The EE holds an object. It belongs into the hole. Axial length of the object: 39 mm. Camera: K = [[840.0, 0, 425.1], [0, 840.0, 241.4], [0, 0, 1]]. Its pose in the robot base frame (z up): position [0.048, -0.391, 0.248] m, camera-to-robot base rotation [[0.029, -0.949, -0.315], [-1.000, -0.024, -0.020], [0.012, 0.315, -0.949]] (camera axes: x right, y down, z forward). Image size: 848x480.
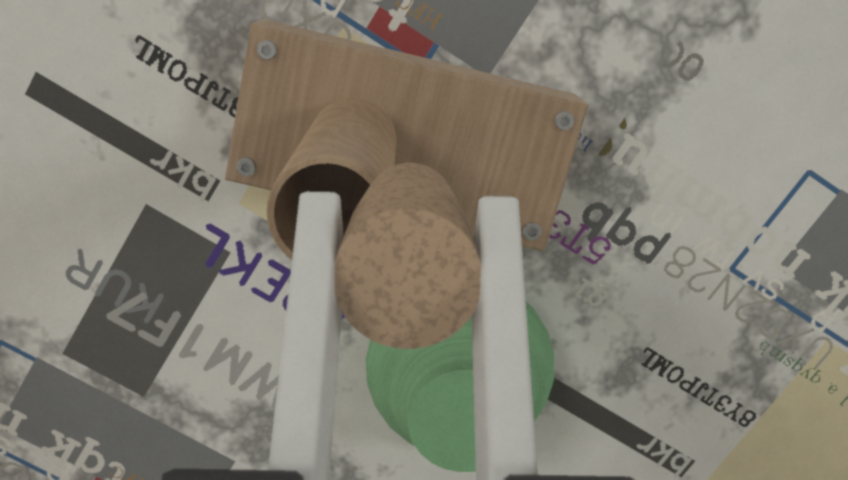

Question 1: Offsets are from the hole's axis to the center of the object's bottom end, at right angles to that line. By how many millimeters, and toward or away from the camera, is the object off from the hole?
6.2 mm toward the camera.
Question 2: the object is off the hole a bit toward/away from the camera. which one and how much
toward, 6.2 mm
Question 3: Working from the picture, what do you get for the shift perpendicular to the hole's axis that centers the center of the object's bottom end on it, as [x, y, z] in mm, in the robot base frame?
[-3.5, 15.8, 0.0]
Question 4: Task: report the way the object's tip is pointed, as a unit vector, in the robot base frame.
[0.00, 0.00, -1.00]
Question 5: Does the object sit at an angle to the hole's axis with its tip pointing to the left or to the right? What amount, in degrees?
0°
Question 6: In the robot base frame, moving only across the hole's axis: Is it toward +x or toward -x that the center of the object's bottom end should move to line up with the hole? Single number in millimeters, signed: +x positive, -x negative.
-3.5
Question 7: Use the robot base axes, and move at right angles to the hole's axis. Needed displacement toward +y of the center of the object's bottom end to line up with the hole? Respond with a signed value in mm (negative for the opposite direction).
15.8
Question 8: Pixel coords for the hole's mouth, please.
(327, 215)
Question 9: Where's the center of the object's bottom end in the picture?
(409, 205)
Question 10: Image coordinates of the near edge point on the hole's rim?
(336, 164)
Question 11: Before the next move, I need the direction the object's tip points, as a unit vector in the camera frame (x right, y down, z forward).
[-0.01, -0.32, 0.95]
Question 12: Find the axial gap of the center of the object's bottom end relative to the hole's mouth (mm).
4.2 mm
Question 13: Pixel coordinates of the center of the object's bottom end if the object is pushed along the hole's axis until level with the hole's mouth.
(410, 200)
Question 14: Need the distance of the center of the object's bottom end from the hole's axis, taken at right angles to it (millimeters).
16.2 mm
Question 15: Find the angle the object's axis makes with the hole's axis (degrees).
0°
